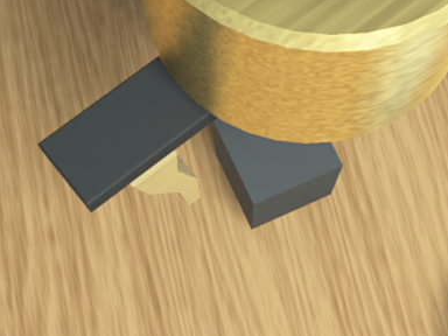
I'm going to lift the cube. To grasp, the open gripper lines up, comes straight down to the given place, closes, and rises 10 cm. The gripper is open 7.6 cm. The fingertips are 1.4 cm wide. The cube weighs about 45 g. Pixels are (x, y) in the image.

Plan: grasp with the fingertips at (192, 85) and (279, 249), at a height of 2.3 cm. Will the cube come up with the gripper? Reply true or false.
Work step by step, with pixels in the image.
Way in: clear.
The fingers overlap it by 1.4 cm from their tips.
Width at the pads: 3.6 cm
Once gripped, the pads press on it head-on.
Weight: about 45 g
Center of mass: (275, 158), 1.6 cm horizontally from the middle of where it's gripped
The pads can hold that.
Answer: true
